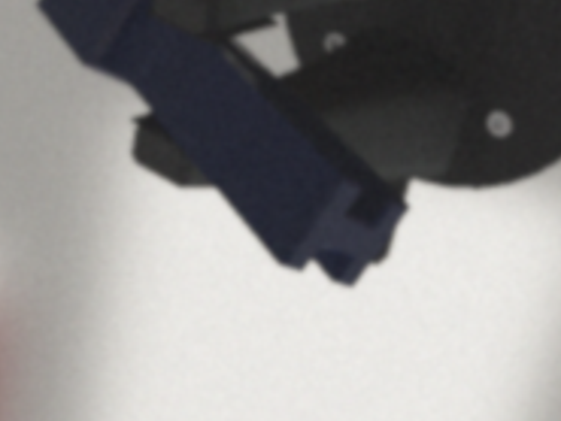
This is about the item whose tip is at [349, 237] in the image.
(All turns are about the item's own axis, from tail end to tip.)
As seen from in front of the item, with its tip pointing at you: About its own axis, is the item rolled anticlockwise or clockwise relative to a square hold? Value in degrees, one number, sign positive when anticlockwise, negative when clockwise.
-25

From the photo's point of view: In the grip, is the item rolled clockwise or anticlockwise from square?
Clockwise

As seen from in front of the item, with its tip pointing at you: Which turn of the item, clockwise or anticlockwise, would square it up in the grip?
Anticlockwise
